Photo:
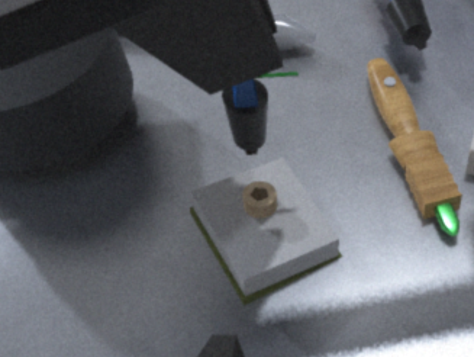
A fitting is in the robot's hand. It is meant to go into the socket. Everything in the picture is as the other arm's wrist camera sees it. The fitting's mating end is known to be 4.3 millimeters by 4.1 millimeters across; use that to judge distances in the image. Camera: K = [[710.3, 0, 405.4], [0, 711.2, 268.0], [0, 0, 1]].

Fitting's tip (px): (251, 150)
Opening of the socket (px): (259, 193)
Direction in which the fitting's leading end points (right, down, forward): [-0.10, 0.56, 0.82]
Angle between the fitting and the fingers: 22.1°
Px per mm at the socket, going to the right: 3.8
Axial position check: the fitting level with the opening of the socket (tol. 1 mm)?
No
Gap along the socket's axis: 10.9 mm
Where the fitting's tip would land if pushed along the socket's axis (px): (253, 178)
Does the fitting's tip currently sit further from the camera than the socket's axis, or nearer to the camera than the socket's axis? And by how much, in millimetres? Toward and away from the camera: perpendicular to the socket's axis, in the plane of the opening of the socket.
5.7 mm further
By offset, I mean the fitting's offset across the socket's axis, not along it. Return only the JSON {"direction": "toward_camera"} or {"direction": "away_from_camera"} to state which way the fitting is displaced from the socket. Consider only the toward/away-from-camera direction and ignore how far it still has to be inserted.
{"direction": "away_from_camera"}
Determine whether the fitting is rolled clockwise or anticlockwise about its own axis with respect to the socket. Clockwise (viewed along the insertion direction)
Clockwise
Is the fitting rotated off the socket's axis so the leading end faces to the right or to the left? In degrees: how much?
0.7° right
